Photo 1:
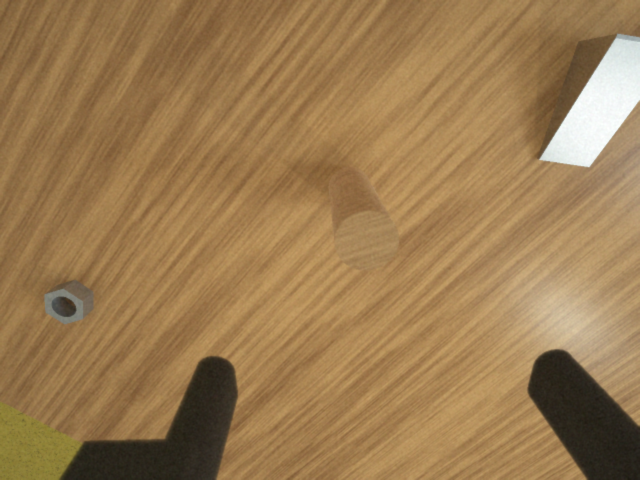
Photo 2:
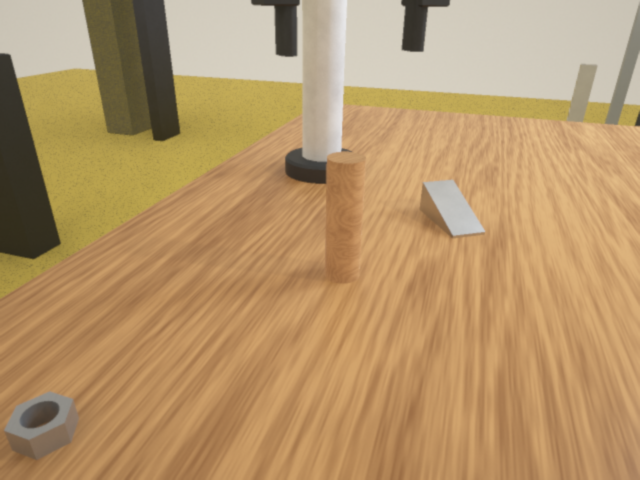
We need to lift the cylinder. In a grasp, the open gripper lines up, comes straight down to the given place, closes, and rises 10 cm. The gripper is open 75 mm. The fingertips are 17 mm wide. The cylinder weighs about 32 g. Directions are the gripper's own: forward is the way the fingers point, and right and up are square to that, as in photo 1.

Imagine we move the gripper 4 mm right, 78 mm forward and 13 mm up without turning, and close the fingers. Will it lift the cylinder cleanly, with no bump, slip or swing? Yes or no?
Yes

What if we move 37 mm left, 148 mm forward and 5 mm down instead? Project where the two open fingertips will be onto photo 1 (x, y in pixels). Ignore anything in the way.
[227, 219] and [345, 216]

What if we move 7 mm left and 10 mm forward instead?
[219, 356] and [486, 351]
